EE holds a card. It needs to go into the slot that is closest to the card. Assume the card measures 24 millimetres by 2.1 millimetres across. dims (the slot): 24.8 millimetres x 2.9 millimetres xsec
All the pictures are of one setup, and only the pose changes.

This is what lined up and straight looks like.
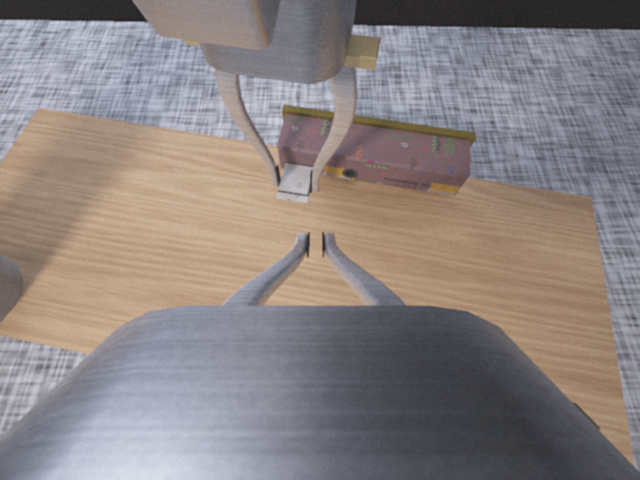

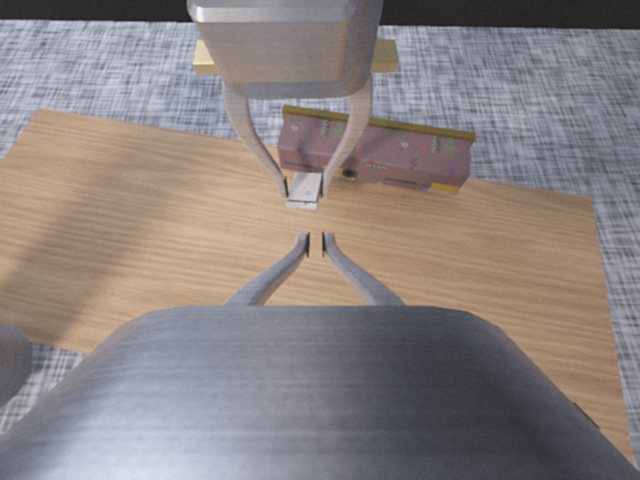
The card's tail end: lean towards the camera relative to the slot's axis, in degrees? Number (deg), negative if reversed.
0

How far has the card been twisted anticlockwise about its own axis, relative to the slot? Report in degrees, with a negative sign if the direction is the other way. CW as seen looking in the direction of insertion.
12

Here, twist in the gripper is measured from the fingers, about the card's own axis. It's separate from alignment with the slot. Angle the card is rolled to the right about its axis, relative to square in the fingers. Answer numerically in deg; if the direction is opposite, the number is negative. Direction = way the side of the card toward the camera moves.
-11

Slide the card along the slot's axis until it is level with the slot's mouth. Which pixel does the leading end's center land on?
[310, 167]

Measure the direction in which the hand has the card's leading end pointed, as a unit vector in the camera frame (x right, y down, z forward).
[0.19, -0.90, 0.39]

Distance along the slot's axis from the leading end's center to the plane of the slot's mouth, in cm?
0.58 cm

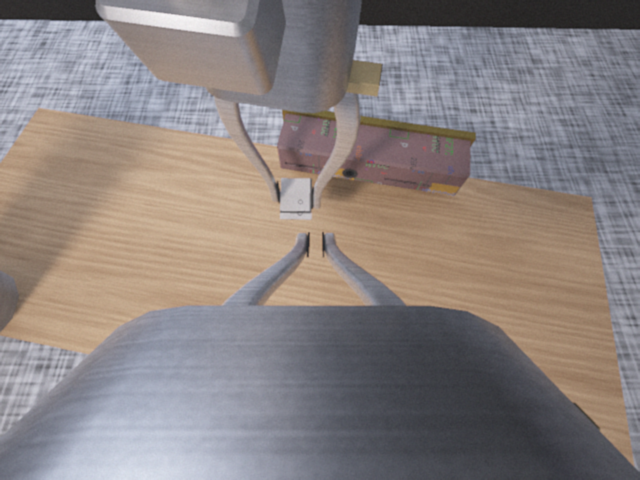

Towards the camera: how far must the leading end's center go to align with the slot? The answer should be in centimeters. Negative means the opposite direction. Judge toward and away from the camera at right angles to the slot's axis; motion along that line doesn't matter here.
-0.22

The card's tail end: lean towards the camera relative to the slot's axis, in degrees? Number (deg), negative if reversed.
-15

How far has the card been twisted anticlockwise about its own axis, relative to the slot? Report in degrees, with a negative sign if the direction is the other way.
0

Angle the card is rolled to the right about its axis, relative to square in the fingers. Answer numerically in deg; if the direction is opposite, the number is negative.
1

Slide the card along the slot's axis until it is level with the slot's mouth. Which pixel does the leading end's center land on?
[300, 164]

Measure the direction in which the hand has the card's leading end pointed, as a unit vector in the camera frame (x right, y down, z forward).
[0.02, -0.99, 0.11]

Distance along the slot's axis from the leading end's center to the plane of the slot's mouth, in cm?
1.40 cm
